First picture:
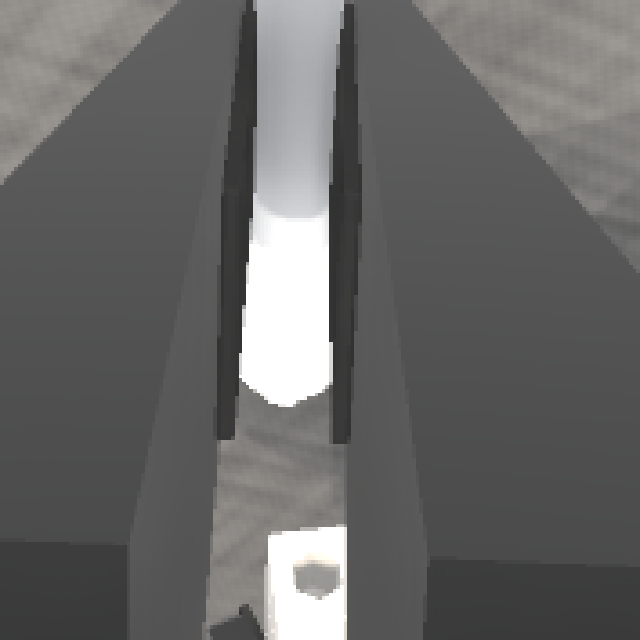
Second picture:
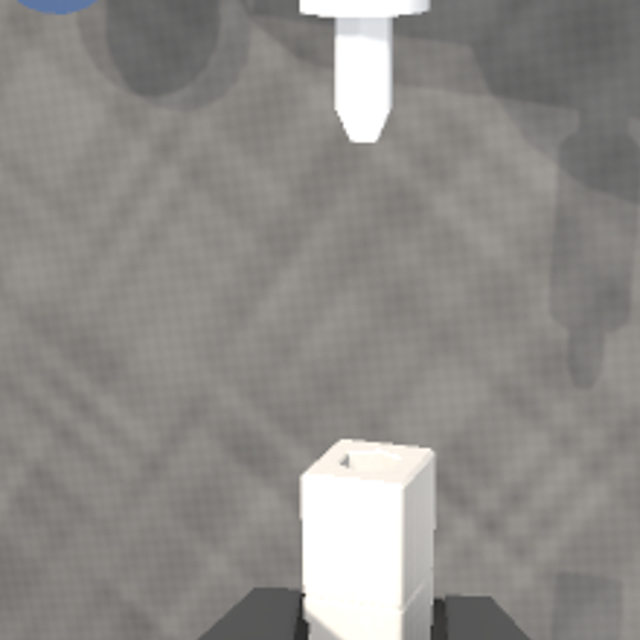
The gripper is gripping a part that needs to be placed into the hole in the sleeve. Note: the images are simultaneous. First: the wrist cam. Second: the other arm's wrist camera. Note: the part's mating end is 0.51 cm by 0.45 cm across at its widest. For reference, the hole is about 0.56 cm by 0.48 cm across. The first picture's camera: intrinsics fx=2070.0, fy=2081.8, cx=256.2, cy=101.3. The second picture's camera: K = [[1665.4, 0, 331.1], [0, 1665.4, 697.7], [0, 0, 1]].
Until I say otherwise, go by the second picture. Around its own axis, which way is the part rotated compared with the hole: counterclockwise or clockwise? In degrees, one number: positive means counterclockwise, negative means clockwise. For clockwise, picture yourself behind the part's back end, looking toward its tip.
10
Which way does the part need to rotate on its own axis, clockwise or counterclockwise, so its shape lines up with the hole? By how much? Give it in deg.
clockwise, 10°
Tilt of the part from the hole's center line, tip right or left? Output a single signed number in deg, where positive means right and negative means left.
0
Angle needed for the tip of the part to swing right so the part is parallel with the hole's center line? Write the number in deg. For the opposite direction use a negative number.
0
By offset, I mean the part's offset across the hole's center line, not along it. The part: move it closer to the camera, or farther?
Closer
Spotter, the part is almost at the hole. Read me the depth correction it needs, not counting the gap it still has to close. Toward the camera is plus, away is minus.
+8.4 mm
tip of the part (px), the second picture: [364, 140]
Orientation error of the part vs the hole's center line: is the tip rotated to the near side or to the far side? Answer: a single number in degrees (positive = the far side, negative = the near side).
0
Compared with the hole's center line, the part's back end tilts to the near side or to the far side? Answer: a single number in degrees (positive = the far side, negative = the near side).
0
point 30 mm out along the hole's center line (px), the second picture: [368, 106]
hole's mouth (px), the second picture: [369, 460]
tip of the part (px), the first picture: [284, 395]
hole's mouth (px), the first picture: [317, 573]
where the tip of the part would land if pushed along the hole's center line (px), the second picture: [365, 429]
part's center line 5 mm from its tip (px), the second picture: [364, 78]
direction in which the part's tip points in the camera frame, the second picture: [0.01, 0.88, 0.47]
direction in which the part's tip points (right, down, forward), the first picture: [-0.01, 0.57, 0.82]
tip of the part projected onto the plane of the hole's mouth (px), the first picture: [279, 506]
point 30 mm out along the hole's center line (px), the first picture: [327, 448]
